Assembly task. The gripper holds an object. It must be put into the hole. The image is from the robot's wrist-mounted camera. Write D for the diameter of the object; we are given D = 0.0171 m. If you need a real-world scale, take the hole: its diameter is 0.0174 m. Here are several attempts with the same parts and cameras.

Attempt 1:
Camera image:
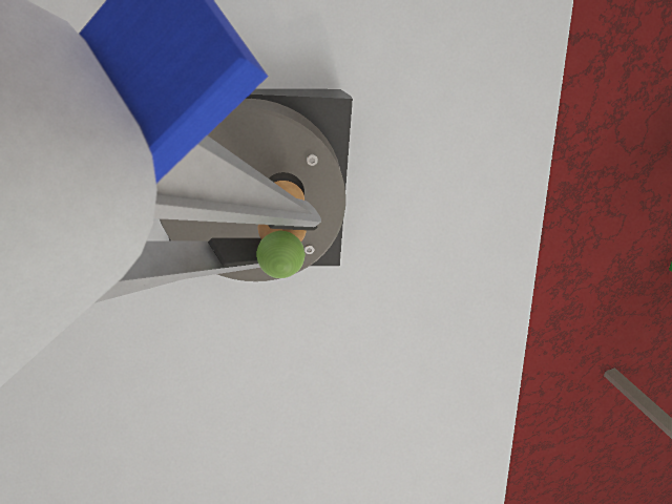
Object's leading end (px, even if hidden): (283, 199)
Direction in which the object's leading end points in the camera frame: [-0.08, -0.52, 0.85]

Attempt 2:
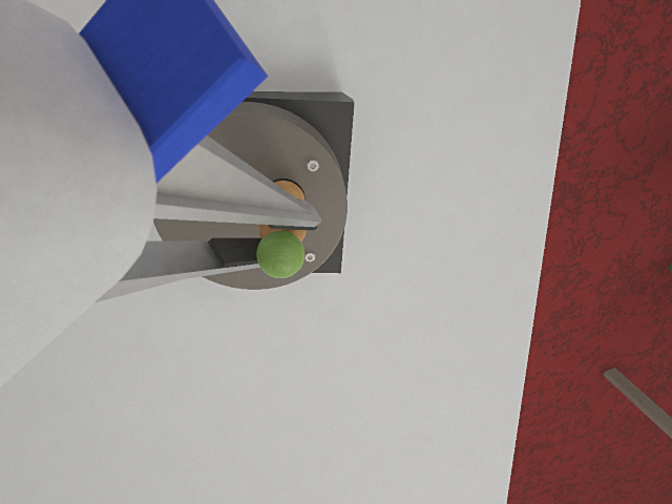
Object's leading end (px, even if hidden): (283, 200)
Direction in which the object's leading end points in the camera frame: [-0.08, -0.51, 0.85]

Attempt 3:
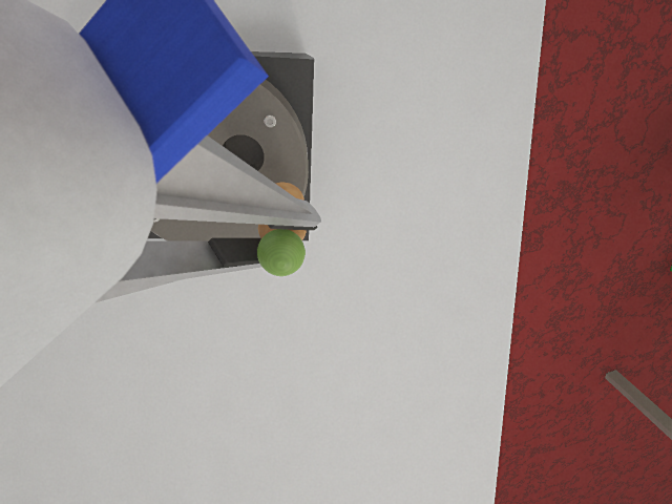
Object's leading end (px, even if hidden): (283, 201)
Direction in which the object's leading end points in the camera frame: [-0.09, -0.48, 0.87]

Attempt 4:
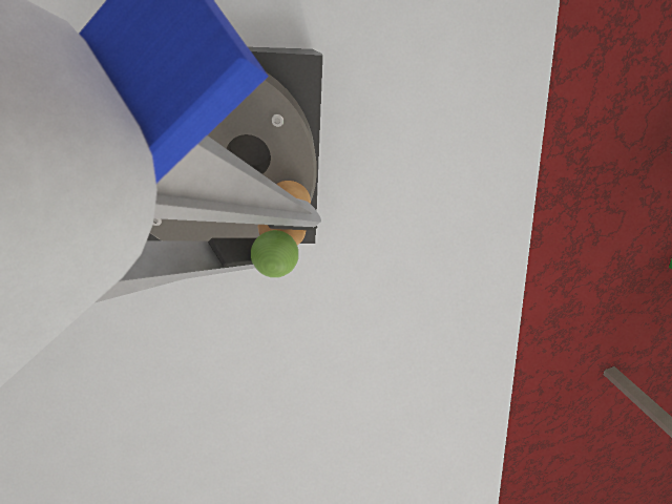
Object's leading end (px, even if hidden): (289, 199)
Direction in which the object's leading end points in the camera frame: [0.02, -0.51, 0.86]

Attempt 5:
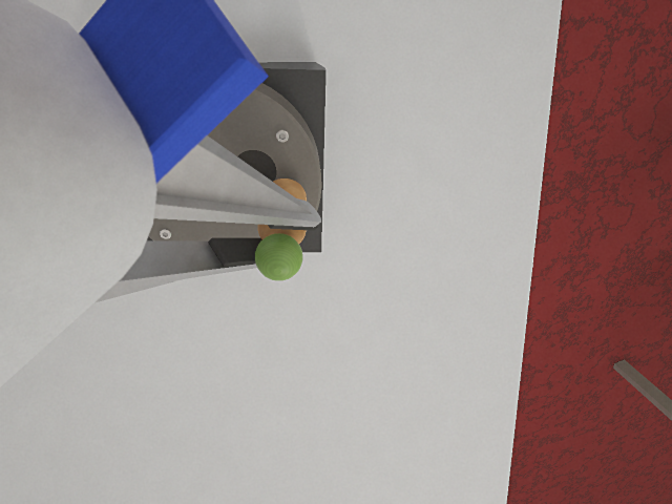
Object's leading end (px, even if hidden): (285, 197)
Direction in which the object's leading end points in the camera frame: [-0.05, -0.56, 0.83]

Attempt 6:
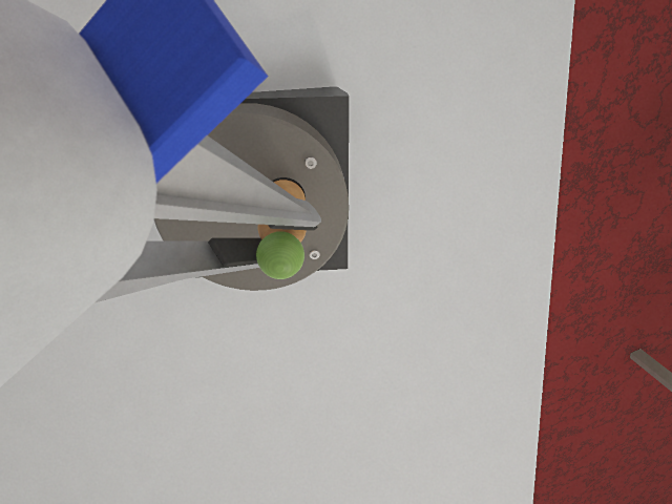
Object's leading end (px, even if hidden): (283, 199)
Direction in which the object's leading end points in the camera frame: [-0.08, -0.53, 0.85]

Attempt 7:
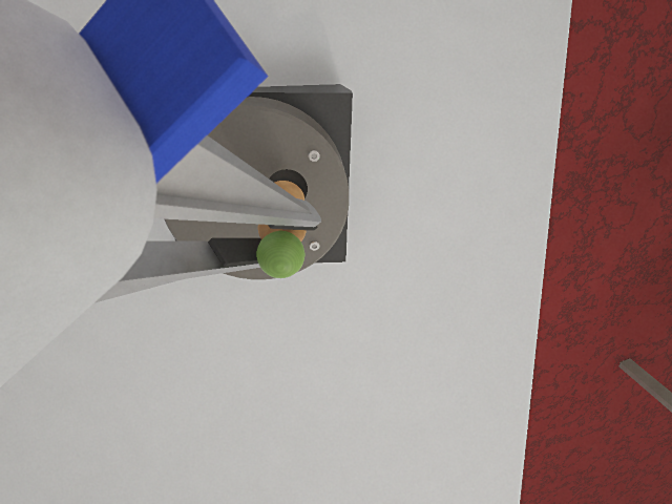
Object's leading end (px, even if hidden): (283, 199)
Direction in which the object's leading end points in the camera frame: [-0.08, -0.52, 0.85]

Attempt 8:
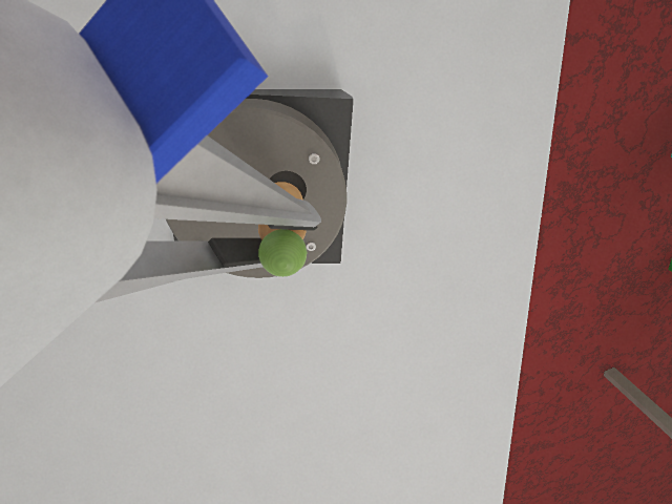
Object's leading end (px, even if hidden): (281, 201)
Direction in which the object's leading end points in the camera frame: [-0.12, -0.49, 0.86]
